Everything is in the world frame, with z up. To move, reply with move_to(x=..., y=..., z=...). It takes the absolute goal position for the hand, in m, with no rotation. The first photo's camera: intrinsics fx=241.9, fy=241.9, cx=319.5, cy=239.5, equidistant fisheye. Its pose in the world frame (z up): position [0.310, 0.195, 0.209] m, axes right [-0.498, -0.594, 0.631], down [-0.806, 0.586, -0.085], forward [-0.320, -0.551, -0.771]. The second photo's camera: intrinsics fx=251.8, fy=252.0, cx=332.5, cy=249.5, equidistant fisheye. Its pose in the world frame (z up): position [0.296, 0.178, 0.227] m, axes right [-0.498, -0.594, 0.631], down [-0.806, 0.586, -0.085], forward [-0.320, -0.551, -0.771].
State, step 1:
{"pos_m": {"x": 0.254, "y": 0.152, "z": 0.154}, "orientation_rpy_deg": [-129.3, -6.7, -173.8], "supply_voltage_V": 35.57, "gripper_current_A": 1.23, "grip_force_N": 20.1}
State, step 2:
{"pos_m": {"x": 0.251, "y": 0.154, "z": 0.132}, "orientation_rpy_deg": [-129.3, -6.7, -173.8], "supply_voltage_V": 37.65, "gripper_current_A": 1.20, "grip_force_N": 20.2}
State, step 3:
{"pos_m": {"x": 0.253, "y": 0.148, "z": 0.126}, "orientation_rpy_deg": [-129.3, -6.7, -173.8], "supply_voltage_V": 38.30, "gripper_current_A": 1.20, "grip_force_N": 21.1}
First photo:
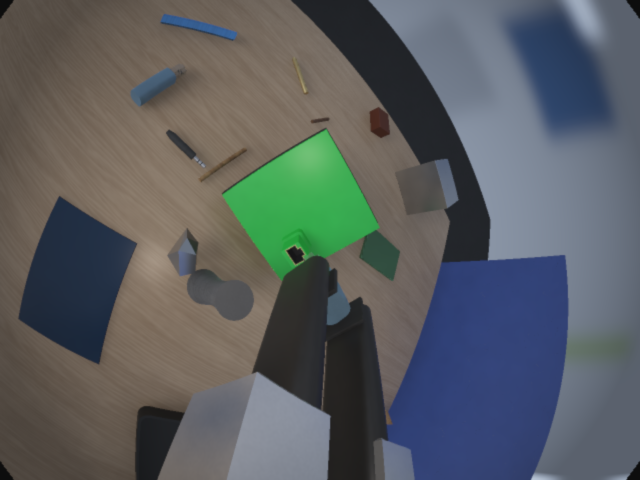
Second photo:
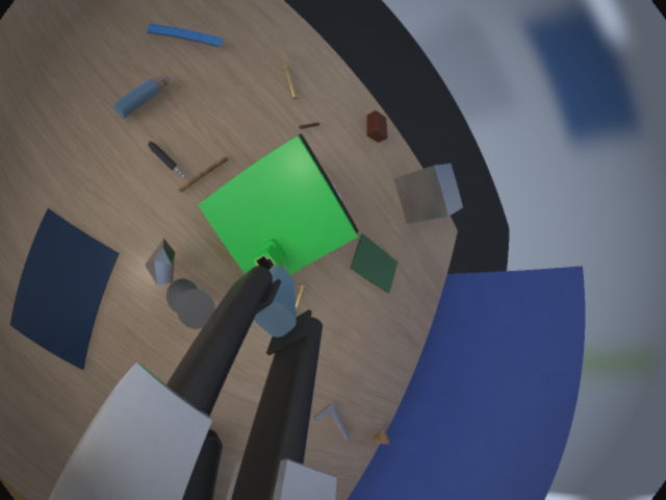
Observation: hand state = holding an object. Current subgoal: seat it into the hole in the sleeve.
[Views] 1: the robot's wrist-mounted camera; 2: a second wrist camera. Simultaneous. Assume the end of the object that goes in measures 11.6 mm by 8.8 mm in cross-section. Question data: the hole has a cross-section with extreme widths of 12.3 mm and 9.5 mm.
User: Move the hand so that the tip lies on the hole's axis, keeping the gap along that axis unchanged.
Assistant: move_to(x=0.258, y=0.156, z=0.118)
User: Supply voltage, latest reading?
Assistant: 38.30 V
